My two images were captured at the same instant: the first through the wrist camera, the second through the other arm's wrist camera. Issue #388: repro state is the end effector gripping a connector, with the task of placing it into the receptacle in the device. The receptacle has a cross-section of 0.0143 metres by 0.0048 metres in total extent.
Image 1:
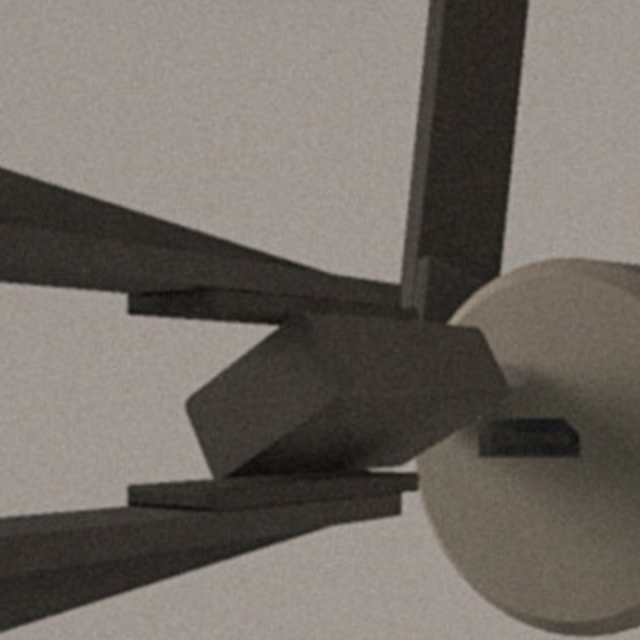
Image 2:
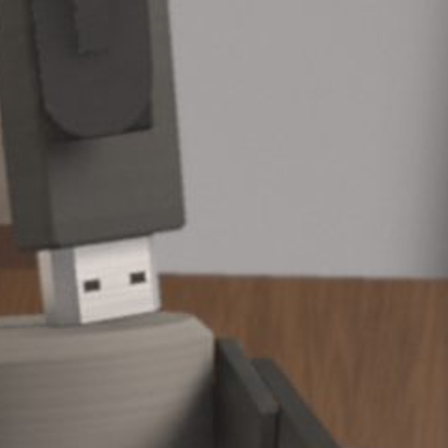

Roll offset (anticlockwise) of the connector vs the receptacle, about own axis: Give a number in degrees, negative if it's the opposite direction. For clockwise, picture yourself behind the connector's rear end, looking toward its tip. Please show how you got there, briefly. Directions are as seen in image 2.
Across its tip, its midline runs from (55, 328) to (157, 309)
Matched to the receptacle, that would run from (48, 326) to (168, 310)
So it's rolled about 28° anticlockwise
=> 28

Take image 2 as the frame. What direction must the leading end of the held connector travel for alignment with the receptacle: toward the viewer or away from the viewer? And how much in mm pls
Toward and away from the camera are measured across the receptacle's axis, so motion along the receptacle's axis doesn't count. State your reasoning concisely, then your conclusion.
Image 2: tip at (107, 318), receptacle at (52, 324)
Image 1: tip at (478, 398), receptacle at (527, 438)
Let g be the gap along the axis, d the offset away from image 2's camera, and s the offset to the right in image 2
s ≈ 6.6 mm
In image 2 it looks 0.3 mm out along the axis: 1.0 g + 0.07 d = 0.3
In image 1 it looks -5.4 mm across the axis (down is positive): 0.99 d - 0.13 s = -5.4
Solving: g = 0.6 mm, d = -4.6 mm
=> Away, 4.6 mm

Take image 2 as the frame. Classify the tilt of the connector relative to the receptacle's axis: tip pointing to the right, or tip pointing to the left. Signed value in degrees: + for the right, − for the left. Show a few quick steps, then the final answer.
Tip at (107, 318)
10 mm back along its center line: (99, 232)
If it were straight, that would be at (104, 231)
The difference has a component of 5.4 px to the left
At about 8.82 px/mm, that's 5.4 / 8.82 = 0.6 mm
Its rear end leans asin(0.6 / 10) = 3° that way, so its tip points to the right
=> 3

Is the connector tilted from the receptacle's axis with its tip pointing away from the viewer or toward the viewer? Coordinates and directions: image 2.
Away

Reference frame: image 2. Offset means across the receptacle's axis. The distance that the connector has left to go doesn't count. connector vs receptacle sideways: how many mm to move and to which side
6.6 mm, left
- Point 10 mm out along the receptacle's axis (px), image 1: (479, 442)
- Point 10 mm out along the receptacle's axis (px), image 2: (48, 241)
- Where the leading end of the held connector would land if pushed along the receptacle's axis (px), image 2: (108, 323)
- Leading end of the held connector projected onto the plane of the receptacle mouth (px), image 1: (481, 398)
